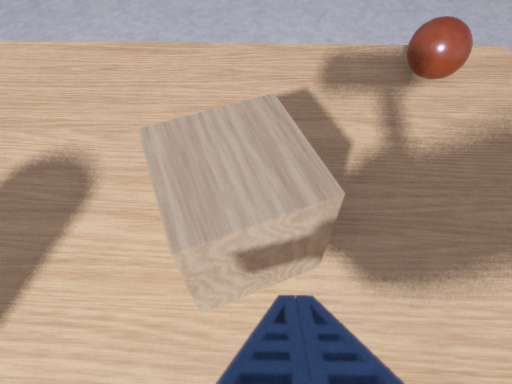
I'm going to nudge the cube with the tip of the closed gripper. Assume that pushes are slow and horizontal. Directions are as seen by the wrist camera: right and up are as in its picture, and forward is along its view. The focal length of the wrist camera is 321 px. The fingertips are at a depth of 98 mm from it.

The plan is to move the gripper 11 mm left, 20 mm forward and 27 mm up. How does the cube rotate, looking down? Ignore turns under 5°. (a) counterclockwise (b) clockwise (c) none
c
